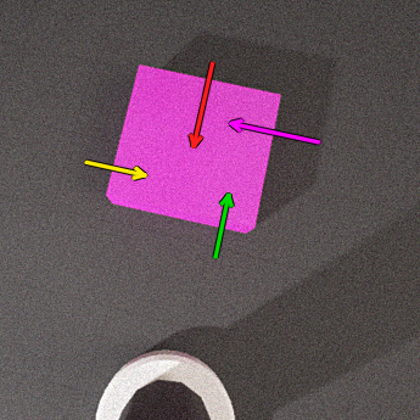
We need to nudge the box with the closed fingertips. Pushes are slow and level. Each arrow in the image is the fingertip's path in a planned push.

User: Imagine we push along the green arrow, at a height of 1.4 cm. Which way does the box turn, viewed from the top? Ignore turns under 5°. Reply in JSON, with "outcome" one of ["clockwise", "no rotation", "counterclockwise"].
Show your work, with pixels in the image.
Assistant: The push goes from (215, 256) to (228, 195).
In the image, it goes mostly up.
The center of mass is at (193, 150).
The push's line passes right of the center of mass.
Pushing up, right of the center of mass, turns it counterclockwise.
Answer: {"outcome": "counterclockwise"}
